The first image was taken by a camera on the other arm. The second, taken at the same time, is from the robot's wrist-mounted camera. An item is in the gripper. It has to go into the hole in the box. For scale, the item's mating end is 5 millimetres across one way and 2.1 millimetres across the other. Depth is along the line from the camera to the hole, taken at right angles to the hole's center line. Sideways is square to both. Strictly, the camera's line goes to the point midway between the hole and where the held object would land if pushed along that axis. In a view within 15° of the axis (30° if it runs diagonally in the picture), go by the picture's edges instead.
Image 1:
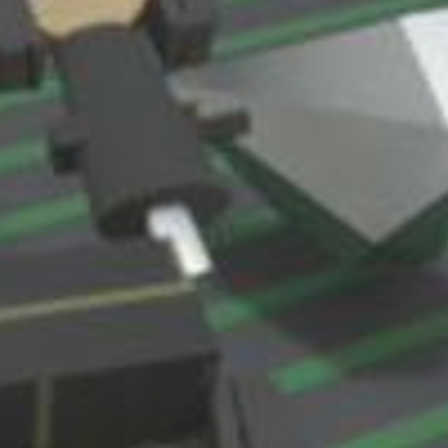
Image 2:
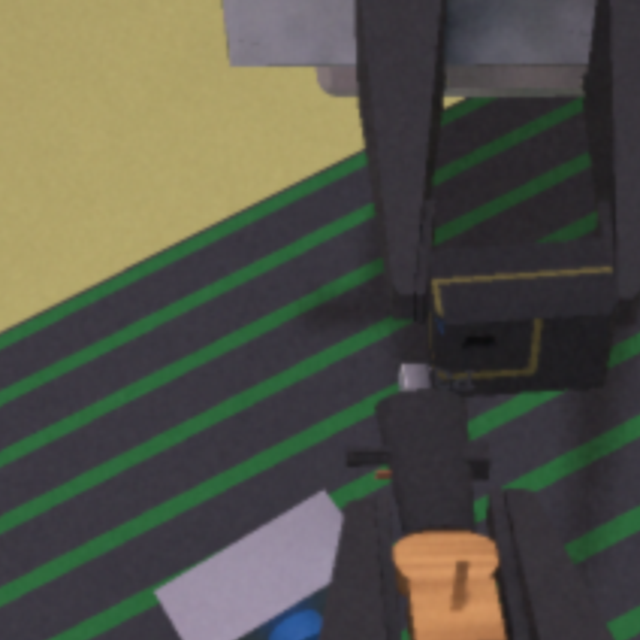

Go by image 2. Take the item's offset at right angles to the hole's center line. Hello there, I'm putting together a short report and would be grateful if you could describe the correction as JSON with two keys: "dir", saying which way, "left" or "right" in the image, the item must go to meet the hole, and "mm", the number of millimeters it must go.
{"dir": "right", "mm": 9.7}
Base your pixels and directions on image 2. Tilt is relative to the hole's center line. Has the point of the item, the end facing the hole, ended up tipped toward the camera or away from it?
Away from it
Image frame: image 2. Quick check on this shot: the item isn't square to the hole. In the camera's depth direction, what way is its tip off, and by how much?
Away from the camera, 2.5°
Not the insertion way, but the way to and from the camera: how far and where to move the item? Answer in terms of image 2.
1.7 mm closer to the camera
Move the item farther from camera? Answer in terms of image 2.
No
